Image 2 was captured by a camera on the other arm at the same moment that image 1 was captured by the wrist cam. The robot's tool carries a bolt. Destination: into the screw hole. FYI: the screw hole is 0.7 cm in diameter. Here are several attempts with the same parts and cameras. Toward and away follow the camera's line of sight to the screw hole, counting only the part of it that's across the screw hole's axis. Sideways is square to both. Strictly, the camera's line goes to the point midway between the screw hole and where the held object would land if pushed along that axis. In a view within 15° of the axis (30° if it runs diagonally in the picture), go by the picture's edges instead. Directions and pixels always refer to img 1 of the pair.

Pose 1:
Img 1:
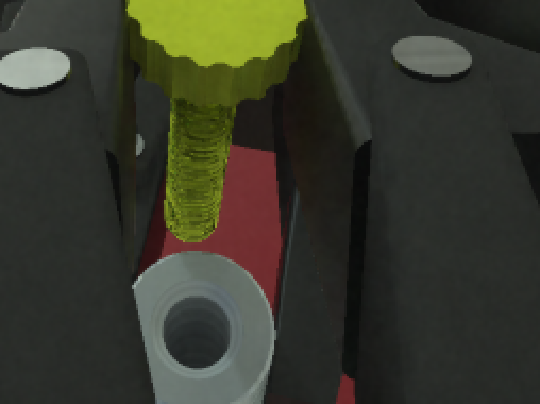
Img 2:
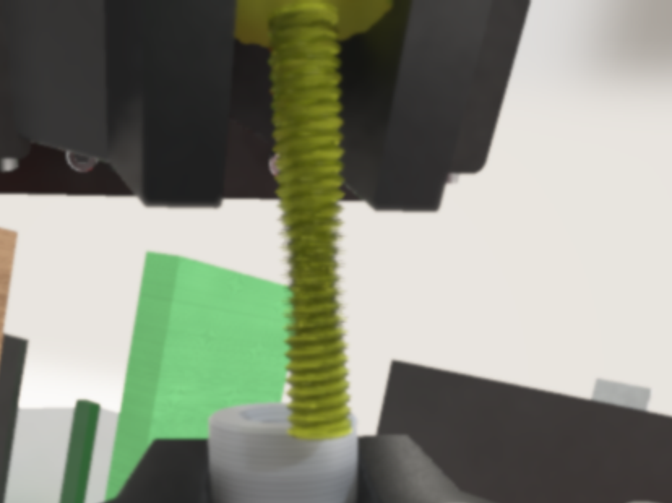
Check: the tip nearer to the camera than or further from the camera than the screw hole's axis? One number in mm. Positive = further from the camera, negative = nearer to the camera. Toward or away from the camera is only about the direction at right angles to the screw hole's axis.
11.3

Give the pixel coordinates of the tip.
(191, 217)

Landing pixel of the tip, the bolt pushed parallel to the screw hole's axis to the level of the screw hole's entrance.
(191, 218)

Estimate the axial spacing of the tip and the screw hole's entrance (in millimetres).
0.3 mm

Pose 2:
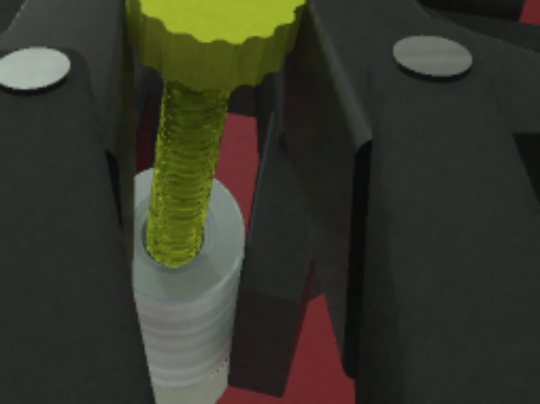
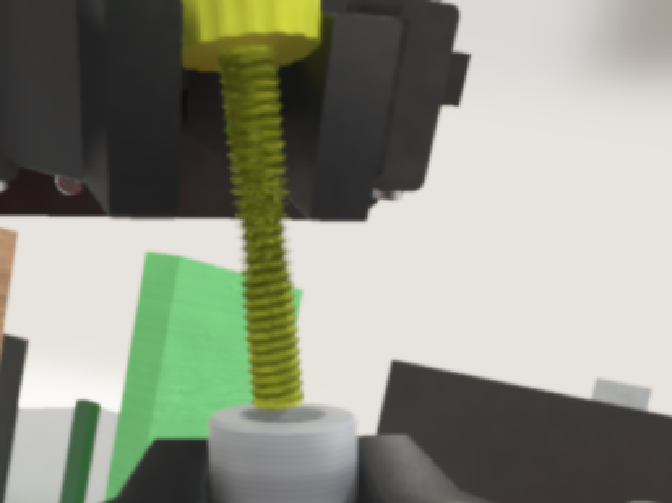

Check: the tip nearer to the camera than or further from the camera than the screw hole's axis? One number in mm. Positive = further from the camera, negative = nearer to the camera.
-1.9

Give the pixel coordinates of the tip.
(172, 241)

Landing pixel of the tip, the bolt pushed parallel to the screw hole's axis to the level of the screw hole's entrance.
(172, 245)

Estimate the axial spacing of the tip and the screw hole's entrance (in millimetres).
1.0 mm

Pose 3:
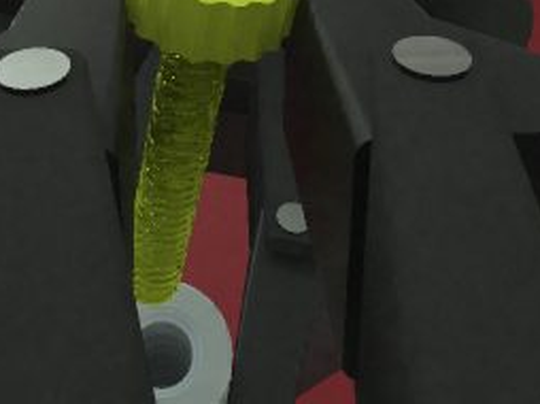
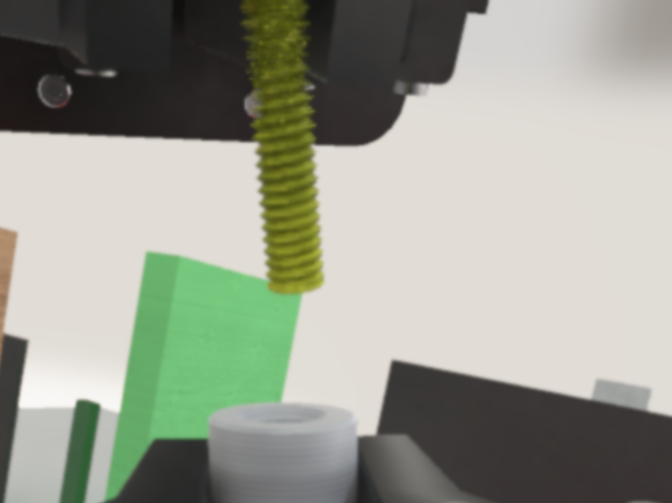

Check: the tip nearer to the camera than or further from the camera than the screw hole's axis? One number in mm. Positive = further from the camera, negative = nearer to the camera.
2.4

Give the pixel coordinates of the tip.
(150, 281)

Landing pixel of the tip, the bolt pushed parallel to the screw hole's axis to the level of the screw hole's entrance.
(154, 328)

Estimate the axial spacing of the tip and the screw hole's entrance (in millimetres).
13.5 mm

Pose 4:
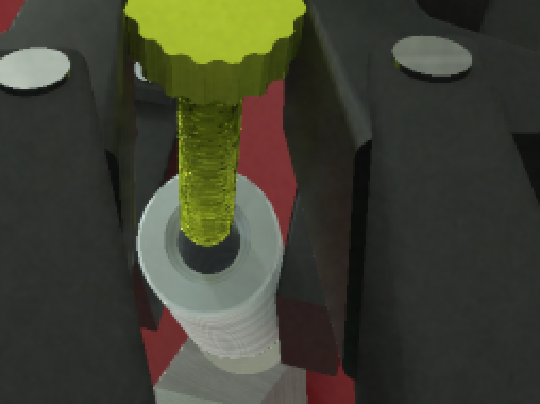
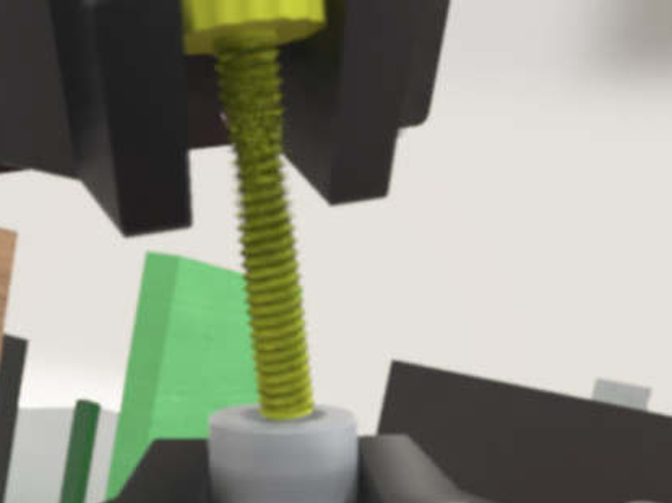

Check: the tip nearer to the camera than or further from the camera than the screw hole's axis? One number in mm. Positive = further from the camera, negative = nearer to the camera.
1.5

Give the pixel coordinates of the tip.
(206, 220)

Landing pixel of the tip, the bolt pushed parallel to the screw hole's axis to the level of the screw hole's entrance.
(207, 222)

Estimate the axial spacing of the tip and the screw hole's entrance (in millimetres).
0.7 mm

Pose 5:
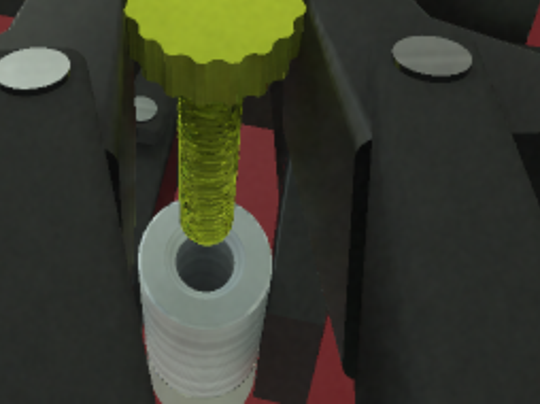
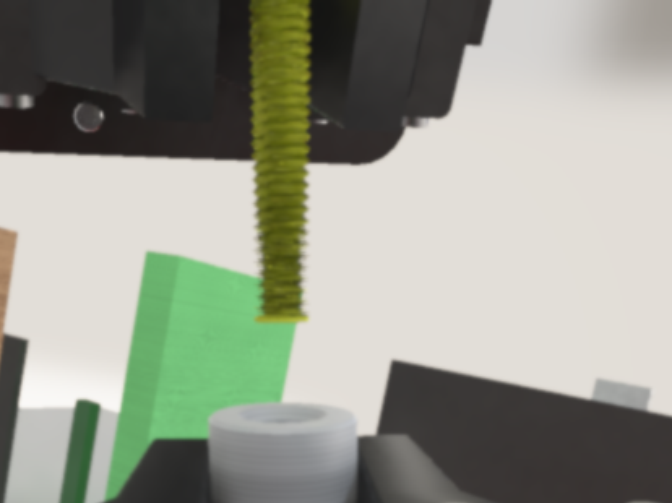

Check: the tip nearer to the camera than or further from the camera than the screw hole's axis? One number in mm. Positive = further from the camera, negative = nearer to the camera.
0.0

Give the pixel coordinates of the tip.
(206, 220)

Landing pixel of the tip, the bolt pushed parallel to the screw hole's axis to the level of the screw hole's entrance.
(205, 257)

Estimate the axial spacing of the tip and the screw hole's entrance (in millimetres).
9.8 mm

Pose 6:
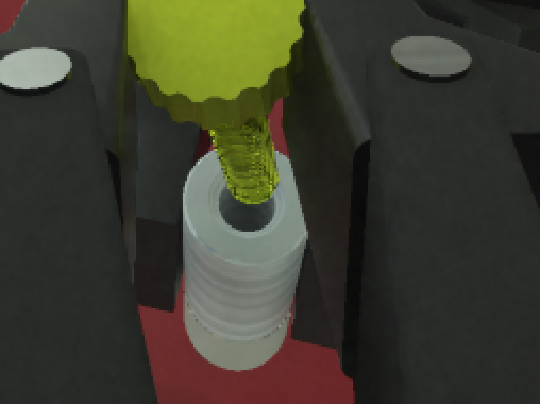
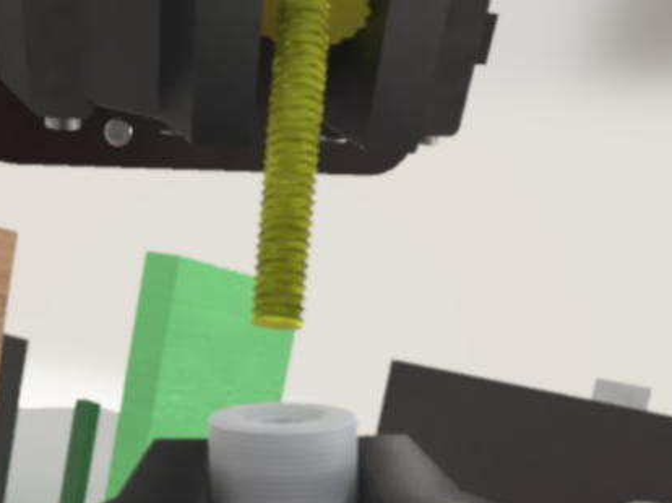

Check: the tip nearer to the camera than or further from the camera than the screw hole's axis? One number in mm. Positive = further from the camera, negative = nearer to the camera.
-2.0

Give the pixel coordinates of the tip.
(252, 179)

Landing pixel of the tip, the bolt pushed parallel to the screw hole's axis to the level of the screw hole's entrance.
(248, 215)

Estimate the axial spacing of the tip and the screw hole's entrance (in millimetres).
9.2 mm
